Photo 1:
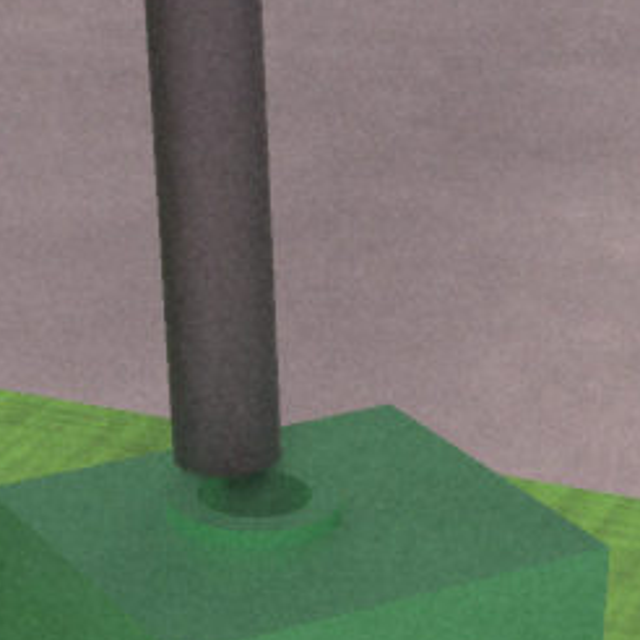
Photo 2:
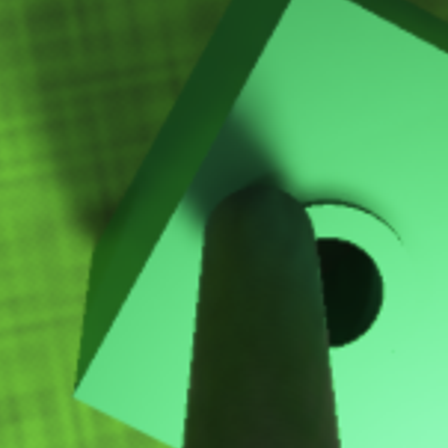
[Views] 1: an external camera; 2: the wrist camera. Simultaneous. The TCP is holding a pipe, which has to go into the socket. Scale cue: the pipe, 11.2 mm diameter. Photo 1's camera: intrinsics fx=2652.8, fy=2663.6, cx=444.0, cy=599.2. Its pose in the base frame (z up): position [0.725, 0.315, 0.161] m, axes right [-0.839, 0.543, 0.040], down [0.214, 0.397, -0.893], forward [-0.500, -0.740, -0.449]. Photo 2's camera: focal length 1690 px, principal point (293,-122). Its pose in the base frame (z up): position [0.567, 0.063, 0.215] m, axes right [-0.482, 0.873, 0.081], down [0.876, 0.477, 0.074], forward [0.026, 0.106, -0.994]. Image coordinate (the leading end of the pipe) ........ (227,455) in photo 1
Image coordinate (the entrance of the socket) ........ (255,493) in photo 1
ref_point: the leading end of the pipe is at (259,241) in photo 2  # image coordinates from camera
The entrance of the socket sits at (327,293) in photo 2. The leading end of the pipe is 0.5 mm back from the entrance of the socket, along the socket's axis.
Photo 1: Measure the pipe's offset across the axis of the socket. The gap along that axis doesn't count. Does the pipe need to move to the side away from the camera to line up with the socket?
No
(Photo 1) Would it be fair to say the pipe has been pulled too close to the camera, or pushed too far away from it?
pushed
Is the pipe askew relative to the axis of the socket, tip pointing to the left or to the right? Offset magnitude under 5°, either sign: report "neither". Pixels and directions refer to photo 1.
neither
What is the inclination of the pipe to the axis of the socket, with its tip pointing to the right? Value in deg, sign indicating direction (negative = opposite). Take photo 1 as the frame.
3
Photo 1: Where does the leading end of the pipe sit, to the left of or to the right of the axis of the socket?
Left
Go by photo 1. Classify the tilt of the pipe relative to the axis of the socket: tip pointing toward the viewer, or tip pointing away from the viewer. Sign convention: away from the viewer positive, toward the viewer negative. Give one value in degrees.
-1
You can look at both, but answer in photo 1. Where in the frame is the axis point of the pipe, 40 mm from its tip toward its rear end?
(206,68)
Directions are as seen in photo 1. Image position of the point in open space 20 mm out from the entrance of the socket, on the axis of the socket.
(256,304)
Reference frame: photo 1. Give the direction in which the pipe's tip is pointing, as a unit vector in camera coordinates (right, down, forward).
[0.01, 0.90, 0.43]
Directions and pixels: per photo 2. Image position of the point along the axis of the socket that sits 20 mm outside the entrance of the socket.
(350,365)
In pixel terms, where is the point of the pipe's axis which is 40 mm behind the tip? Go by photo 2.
(260,398)
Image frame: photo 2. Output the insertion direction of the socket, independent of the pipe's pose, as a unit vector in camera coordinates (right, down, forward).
[-0.08, -0.07, 0.99]
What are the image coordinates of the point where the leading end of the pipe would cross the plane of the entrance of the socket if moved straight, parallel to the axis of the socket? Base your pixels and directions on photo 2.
(259,239)
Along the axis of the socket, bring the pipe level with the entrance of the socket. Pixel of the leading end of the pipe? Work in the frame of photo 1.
(227,459)
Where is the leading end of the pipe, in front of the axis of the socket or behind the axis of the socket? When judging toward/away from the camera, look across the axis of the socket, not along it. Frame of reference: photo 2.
In front
